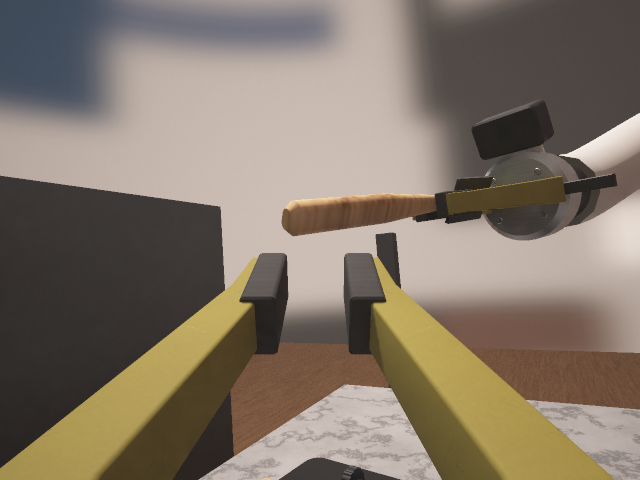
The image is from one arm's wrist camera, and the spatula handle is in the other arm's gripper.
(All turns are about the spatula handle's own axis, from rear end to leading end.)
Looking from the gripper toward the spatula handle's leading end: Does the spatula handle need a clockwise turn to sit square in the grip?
yes
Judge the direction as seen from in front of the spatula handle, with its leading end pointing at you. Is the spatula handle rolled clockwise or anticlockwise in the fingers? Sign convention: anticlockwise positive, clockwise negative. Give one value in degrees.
-27.8
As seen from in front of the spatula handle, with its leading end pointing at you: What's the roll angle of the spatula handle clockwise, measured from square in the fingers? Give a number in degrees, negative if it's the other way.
27.8
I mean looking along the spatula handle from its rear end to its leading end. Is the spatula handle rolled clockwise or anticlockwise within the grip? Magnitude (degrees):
27.8° anticlockwise
